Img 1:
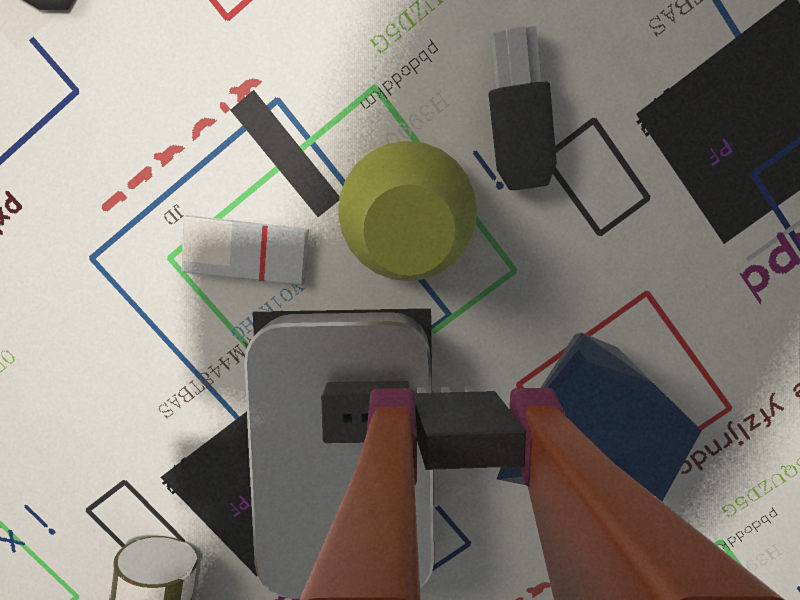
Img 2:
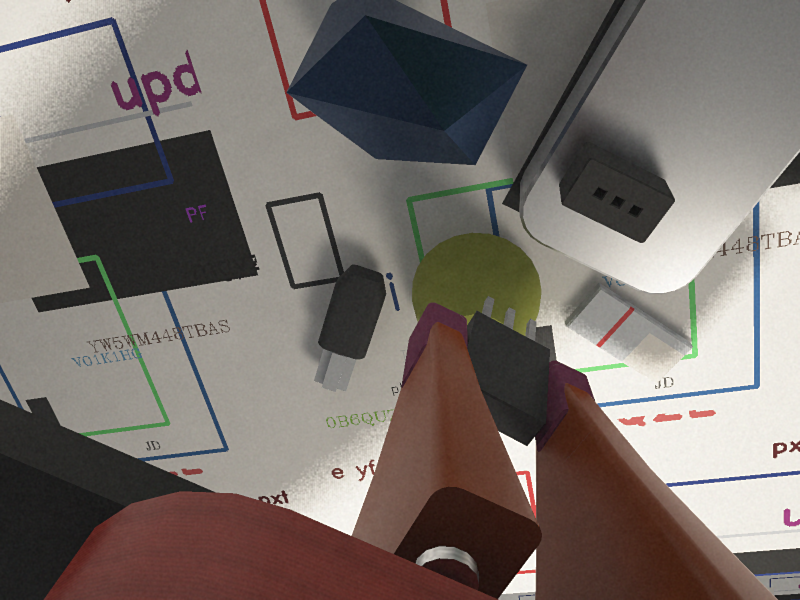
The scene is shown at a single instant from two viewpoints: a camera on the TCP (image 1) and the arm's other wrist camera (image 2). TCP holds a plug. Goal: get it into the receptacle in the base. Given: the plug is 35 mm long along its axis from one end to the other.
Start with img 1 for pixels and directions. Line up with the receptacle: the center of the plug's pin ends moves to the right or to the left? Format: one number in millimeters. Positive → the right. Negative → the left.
-18.8

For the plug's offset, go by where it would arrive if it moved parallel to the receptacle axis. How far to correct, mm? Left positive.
18.8 mm

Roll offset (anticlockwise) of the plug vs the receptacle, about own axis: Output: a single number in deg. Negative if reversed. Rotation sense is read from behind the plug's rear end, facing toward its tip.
-1

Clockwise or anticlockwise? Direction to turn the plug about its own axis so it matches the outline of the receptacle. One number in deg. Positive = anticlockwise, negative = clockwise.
1

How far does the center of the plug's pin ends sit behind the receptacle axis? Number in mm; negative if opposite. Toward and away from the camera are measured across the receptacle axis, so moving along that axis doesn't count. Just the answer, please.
-19.4

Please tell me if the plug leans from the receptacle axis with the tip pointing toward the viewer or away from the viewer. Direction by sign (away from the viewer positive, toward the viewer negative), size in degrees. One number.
0

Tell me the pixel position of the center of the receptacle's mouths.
[365, 418]

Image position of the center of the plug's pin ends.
[444, 390]

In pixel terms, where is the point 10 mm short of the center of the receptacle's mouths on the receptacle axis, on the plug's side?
[363, 430]

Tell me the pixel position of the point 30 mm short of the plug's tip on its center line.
[470, 440]

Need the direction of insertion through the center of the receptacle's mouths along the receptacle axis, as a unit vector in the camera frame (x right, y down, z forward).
[0.00, -0.13, 0.99]

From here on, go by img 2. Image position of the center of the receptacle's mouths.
[617, 202]

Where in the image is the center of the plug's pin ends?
[510, 311]

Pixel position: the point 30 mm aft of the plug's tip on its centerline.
[496, 396]

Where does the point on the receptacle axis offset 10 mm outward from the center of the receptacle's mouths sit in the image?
[622, 218]

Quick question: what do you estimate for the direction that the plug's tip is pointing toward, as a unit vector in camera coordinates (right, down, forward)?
[0.22, -0.47, 0.85]

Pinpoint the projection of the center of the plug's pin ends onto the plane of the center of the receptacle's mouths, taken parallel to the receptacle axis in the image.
[512, 229]

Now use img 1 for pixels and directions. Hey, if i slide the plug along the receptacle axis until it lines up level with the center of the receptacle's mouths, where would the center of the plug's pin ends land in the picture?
[435, 349]

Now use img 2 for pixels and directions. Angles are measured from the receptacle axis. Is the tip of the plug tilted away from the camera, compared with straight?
Yes

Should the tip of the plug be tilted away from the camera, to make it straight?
No
